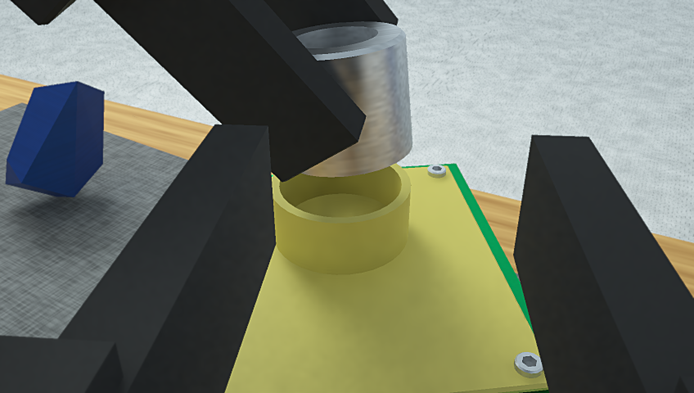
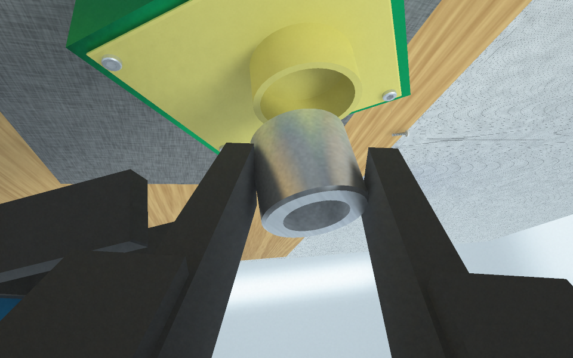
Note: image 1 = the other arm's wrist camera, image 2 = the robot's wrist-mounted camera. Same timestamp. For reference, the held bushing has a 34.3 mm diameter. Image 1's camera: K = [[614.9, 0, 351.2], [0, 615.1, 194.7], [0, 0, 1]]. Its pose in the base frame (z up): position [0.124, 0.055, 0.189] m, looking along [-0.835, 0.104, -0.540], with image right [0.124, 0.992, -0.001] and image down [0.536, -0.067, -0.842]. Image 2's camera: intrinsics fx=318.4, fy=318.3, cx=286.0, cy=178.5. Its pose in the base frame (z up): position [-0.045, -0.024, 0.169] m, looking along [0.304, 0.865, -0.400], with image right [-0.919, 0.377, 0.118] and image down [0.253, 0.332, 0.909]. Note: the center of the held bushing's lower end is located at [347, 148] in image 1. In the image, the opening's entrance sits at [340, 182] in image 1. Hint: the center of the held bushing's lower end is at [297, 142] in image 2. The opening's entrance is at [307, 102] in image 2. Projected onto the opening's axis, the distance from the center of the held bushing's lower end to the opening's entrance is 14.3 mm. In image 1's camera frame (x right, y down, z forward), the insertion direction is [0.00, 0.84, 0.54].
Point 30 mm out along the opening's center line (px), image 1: [339, 83]
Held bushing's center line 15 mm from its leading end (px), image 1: [340, 93]
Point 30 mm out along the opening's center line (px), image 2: [320, 177]
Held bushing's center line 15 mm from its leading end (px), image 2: [306, 178]
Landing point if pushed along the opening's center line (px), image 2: [292, 109]
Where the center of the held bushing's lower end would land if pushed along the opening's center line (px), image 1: [347, 194]
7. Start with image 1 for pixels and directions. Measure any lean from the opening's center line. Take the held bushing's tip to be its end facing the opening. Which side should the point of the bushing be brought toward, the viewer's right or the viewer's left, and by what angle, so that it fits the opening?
The viewer's left, 6°
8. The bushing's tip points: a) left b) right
b
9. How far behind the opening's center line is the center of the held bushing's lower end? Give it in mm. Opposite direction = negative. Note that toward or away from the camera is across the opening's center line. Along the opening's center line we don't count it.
-6.2
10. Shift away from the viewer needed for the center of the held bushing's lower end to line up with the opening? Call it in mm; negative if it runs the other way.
6.2
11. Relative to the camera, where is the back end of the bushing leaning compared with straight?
Away from the camera
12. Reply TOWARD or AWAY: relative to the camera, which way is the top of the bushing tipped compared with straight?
AWAY
